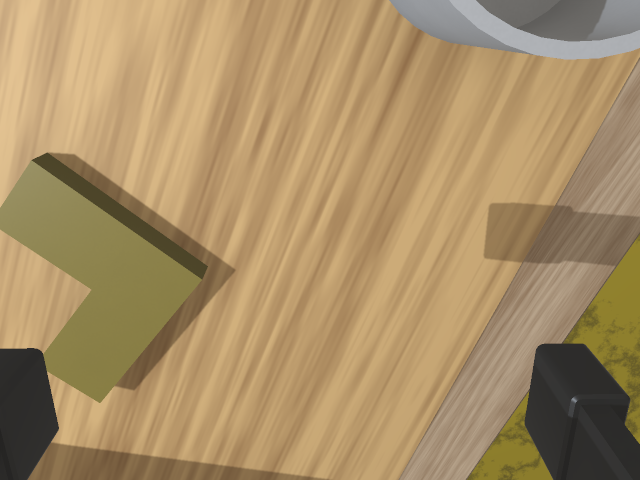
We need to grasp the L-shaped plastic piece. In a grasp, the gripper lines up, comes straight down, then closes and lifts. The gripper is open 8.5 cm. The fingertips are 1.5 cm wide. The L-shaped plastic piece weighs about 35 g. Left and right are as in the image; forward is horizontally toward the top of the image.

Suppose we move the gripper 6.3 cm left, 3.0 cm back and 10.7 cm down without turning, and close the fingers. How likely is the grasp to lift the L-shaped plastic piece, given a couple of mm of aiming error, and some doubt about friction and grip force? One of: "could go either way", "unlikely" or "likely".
likely
